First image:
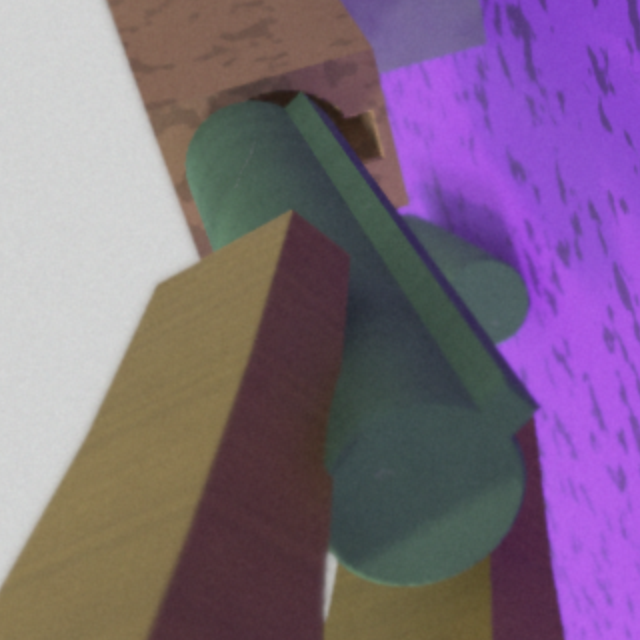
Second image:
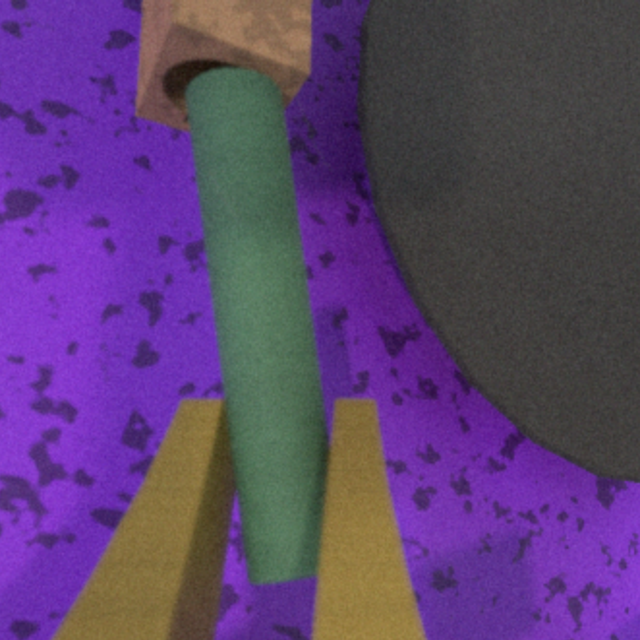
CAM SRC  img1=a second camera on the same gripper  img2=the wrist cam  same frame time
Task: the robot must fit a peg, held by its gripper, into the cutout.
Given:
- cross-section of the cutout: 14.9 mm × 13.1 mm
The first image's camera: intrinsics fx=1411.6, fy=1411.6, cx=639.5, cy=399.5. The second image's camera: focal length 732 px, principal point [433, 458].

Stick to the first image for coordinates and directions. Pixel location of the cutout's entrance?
[285, 161]

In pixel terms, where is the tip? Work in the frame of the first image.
[253, 165]

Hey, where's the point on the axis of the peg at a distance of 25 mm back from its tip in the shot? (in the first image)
[306, 267]

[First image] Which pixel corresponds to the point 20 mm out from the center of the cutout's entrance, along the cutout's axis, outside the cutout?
[340, 275]

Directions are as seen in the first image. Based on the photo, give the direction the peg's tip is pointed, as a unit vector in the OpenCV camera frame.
[-0.38, -0.43, 0.82]

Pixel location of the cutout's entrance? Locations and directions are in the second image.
[219, 96]

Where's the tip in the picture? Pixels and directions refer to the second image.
[234, 94]

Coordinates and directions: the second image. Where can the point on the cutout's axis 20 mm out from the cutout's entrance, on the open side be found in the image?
[212, 247]

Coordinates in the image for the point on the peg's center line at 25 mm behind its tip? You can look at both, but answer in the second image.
[260, 294]

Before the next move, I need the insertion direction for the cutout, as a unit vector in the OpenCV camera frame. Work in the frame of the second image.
[0.00, -0.99, 0.15]

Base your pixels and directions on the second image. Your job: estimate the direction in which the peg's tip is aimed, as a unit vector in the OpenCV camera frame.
[-0.14, -0.99, 0.06]

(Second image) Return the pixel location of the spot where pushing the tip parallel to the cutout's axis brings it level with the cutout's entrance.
[234, 86]

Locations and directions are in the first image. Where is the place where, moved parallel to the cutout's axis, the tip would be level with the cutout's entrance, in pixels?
[251, 159]

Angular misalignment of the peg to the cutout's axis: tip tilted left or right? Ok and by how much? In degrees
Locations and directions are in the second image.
9° left

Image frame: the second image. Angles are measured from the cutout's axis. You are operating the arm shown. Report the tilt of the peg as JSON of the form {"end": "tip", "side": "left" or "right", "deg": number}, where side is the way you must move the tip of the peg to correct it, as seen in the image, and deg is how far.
{"end": "tip", "side": "right", "deg": 9}

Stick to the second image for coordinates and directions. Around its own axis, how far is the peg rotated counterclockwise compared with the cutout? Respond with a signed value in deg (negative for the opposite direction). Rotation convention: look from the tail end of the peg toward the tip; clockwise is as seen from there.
31

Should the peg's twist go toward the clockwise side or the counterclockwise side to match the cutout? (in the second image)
clockwise

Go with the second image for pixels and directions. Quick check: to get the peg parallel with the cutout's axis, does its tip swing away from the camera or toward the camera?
Away

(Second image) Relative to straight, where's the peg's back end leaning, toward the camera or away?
It's leaning away from the camera.

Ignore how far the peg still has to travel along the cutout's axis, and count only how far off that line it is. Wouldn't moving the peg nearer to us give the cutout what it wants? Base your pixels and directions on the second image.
No
